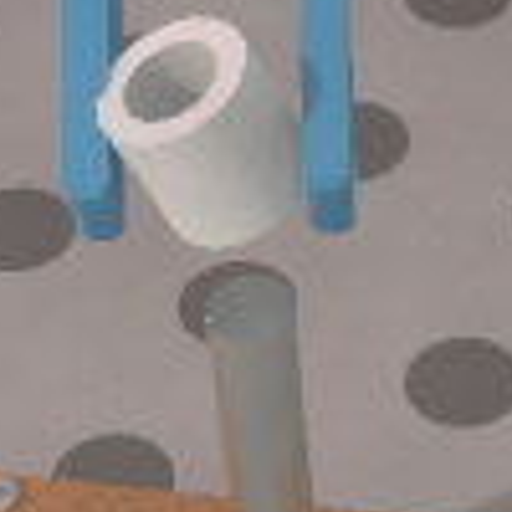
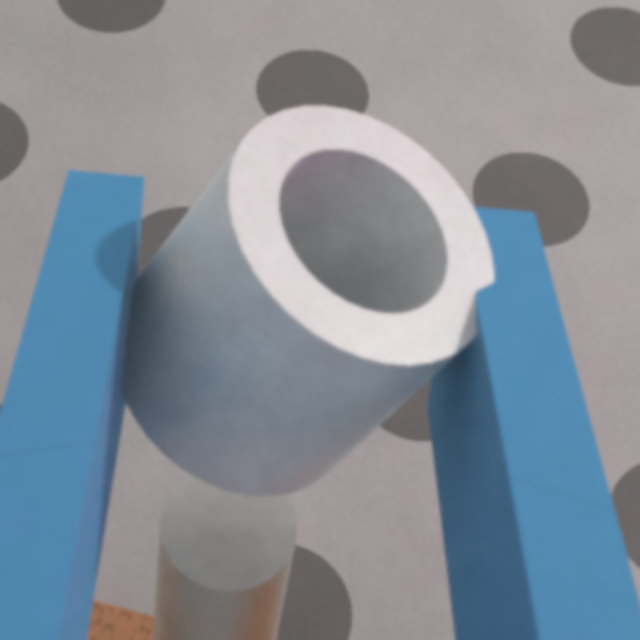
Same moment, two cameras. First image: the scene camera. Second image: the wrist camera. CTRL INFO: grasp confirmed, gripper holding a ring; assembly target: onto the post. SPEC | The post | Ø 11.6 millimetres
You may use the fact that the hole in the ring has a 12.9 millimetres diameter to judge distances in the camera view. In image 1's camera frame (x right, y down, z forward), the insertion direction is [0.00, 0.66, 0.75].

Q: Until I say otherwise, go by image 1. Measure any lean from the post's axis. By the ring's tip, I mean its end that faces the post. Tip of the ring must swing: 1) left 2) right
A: 1
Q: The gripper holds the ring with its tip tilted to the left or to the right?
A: The tip is tilted to the right.
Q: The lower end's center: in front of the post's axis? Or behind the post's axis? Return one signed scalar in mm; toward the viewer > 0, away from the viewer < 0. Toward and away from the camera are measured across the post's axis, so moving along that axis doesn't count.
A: 0.8
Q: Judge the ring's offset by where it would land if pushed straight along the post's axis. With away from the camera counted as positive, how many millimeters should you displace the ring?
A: 0.8 mm
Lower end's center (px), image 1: (243, 185)
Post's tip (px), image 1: (249, 308)
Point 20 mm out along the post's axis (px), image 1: (238, 200)
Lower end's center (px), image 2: (236, 370)
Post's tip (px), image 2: (228, 525)
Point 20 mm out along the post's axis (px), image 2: (245, 403)
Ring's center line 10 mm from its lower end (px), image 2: (296, 303)
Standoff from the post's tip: 23.3 mm
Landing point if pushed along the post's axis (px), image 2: (218, 516)
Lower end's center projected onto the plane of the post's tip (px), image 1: (257, 312)
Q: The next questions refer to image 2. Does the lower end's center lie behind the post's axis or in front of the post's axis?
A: Behind
